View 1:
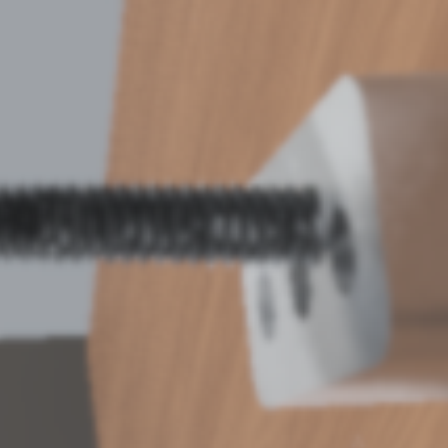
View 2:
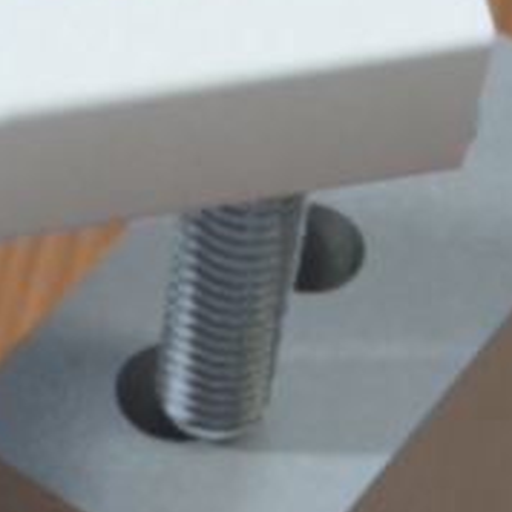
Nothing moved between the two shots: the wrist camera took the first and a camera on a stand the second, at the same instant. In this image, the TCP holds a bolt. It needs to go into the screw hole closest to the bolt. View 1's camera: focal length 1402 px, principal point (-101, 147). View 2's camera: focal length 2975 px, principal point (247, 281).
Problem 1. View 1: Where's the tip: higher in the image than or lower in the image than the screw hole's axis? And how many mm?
higher, 2 mm

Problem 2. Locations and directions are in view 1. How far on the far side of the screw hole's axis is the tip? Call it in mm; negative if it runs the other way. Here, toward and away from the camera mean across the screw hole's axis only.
1

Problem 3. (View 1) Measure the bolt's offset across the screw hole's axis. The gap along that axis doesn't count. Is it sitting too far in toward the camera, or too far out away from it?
Too far out away from it

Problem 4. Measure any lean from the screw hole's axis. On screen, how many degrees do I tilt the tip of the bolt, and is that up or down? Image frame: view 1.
3°, up

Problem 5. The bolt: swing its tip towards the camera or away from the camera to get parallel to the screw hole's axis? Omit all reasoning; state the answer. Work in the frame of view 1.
towards

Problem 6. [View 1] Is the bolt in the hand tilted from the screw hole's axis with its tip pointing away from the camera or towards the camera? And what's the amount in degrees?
away, 3°
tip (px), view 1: (318, 225)
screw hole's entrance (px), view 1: (341, 251)
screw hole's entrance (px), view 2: (176, 391)
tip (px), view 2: (213, 391)
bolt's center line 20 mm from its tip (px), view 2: (241, 220)
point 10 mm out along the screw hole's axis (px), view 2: (187, 301)
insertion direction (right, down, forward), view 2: [-0.09, 0.62, 0.78]
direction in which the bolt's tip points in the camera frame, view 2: [-0.09, 0.56, 0.83]
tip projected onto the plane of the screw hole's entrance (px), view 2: (211, 406)
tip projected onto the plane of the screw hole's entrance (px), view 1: (336, 224)

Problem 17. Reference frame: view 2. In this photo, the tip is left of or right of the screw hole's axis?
right

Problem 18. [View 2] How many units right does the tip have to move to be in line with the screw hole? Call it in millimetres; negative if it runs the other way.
-2
